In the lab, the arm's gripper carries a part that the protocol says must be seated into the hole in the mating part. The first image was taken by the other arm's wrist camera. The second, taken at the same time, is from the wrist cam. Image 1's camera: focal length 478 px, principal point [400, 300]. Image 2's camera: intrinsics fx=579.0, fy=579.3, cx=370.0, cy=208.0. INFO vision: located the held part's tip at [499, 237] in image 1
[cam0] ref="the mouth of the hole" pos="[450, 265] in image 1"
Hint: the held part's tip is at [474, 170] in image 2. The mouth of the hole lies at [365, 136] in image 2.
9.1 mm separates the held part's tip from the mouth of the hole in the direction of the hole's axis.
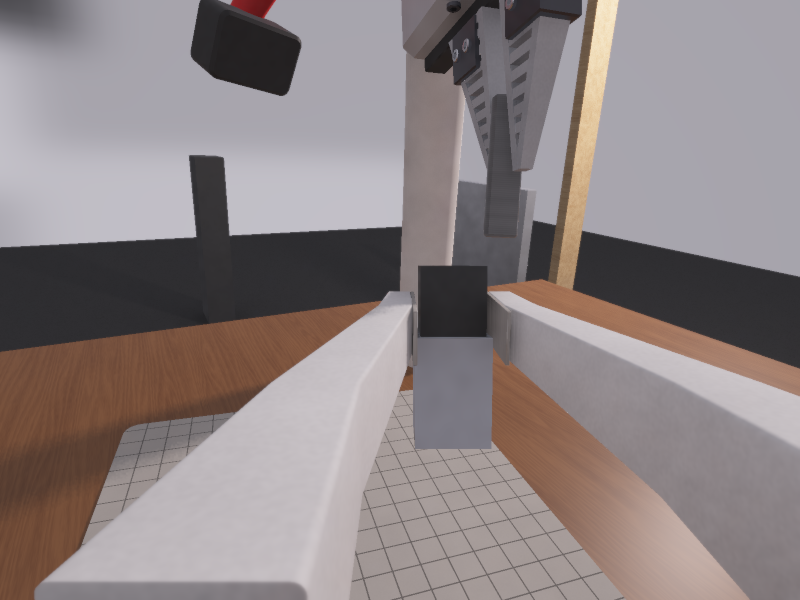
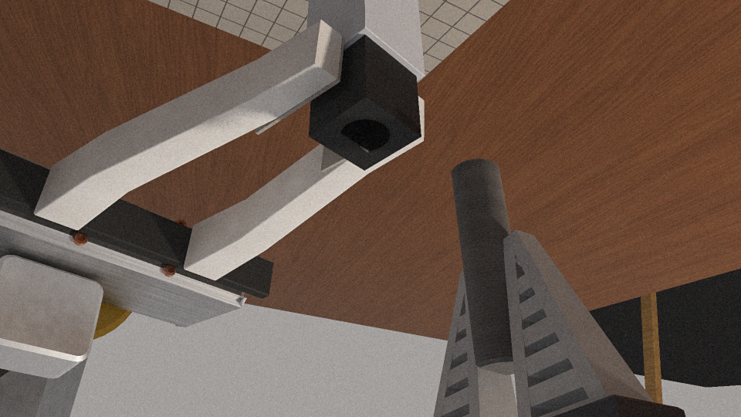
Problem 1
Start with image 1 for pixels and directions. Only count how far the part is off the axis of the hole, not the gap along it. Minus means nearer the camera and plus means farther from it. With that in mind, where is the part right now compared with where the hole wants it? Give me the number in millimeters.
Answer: +19.0 mm
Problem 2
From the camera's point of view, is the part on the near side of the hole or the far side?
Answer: The far side.
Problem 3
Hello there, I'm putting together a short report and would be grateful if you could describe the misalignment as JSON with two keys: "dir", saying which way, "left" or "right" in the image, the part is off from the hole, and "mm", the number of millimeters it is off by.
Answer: {"dir": "right", "mm": 14.8}
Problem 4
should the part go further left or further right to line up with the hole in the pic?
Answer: further left
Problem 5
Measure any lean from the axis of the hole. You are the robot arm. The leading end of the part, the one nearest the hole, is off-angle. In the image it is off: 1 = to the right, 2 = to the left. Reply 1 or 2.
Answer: 2
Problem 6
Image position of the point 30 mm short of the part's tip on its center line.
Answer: [506, 141]
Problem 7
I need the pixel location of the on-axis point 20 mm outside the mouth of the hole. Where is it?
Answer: [451, 196]
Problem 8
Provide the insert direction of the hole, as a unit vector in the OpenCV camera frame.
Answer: [0.00, 1.00, 0.08]
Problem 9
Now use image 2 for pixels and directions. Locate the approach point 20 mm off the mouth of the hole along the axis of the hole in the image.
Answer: [366, 210]
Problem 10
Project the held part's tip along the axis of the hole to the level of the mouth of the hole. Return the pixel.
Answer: [469, 139]
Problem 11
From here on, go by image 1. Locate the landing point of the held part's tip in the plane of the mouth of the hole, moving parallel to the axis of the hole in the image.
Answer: [499, 265]
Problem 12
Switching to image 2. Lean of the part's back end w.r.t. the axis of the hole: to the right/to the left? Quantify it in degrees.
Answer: Right, 1 degree
